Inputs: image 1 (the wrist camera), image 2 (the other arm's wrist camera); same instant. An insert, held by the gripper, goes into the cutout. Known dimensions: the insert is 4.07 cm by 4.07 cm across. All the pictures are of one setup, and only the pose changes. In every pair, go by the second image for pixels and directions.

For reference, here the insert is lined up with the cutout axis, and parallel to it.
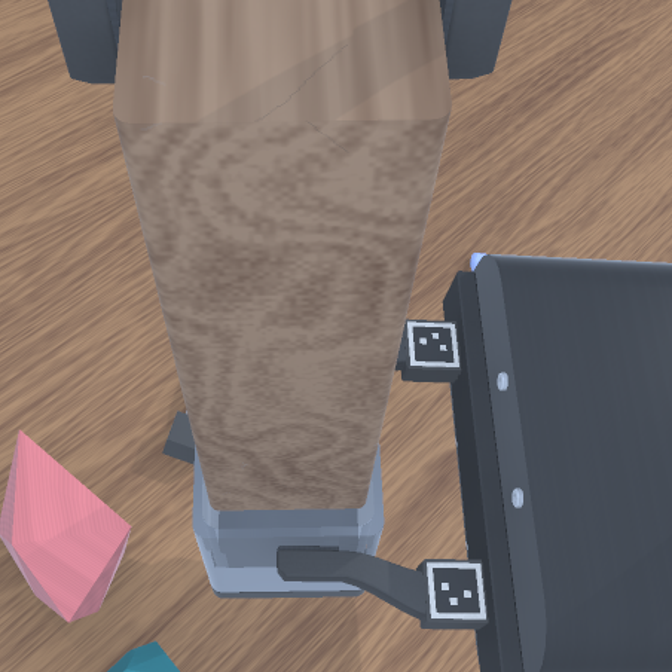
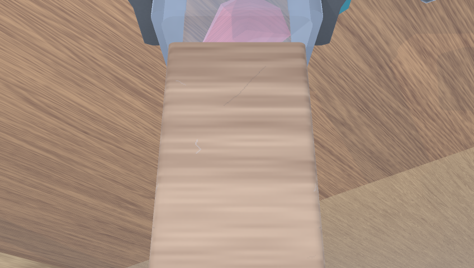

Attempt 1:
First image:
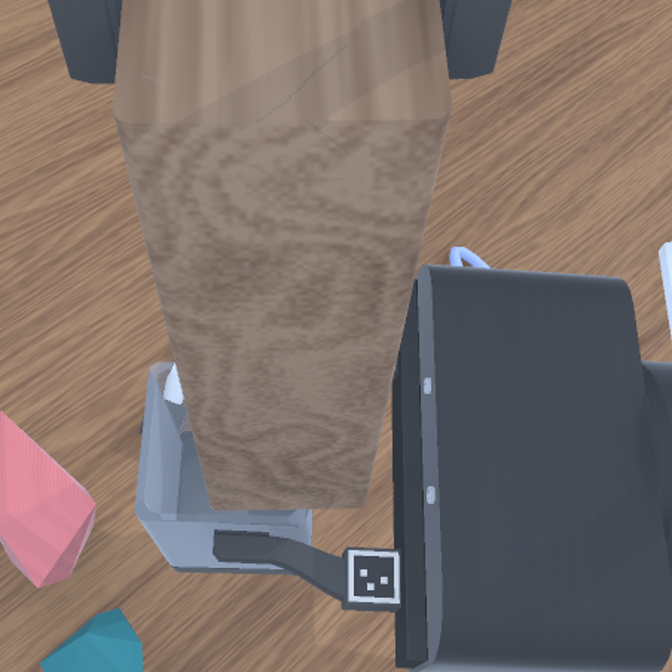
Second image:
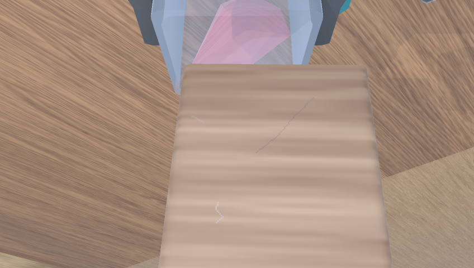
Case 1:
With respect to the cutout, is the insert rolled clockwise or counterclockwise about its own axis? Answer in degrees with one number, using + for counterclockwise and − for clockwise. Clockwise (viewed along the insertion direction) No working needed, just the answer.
3
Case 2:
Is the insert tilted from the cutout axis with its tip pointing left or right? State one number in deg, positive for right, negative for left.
2
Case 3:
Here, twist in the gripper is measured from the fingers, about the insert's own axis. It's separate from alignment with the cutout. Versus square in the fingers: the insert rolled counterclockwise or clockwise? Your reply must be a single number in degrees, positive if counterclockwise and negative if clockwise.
0
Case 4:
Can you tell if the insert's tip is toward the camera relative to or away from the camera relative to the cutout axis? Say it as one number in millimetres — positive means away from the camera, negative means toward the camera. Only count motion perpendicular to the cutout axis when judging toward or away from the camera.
-19

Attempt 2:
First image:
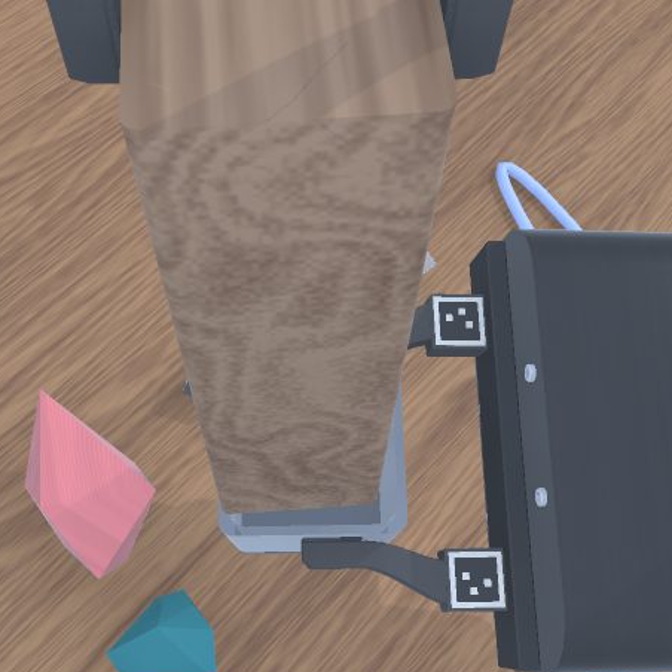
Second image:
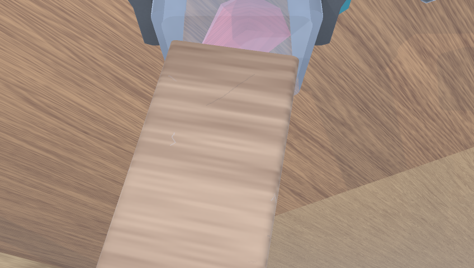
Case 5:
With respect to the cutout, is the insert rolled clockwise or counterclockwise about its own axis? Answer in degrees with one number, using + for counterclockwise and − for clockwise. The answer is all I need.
3
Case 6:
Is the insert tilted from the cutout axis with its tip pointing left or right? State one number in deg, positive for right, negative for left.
11
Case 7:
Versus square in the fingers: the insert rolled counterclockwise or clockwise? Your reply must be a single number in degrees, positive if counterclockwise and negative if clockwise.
3
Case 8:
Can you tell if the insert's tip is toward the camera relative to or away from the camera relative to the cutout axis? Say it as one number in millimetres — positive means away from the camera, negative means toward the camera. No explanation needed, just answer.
4

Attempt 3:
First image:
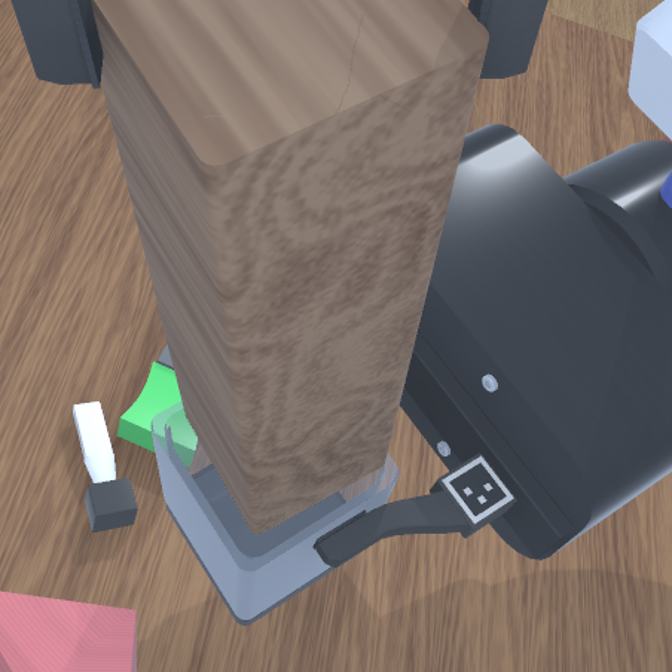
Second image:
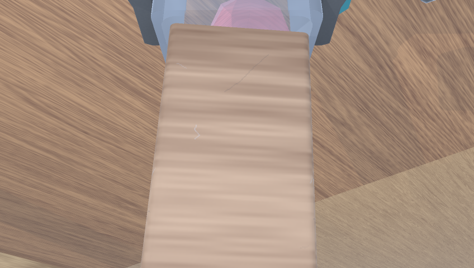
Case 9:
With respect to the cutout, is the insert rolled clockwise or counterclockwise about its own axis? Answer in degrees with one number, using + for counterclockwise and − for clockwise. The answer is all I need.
-4
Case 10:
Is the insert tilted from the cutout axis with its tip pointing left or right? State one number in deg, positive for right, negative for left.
2
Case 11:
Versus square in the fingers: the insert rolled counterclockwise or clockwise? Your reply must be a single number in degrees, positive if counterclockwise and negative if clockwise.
29
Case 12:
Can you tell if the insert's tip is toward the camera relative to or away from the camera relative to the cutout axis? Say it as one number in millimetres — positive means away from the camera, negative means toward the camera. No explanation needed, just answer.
-3

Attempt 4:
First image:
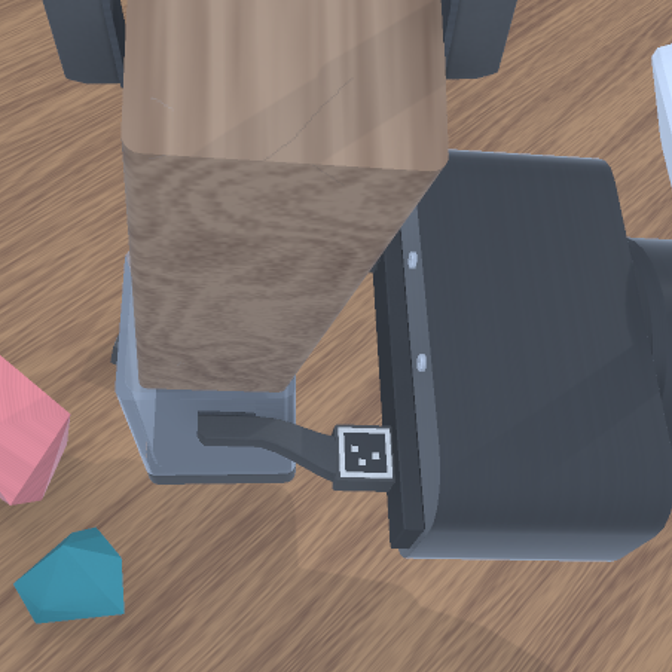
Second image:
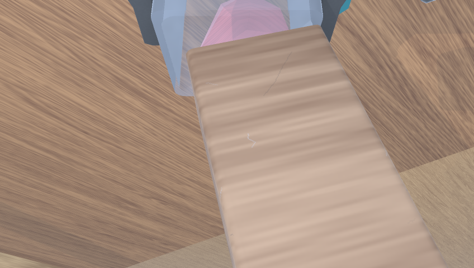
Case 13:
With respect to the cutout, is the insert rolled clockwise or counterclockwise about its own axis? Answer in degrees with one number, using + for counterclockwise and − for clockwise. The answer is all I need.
0
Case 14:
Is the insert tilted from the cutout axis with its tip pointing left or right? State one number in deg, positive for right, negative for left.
-14
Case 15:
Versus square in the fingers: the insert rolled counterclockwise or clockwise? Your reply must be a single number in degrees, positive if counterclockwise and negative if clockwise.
-1
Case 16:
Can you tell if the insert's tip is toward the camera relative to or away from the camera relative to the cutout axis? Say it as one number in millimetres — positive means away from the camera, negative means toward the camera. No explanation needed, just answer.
-3
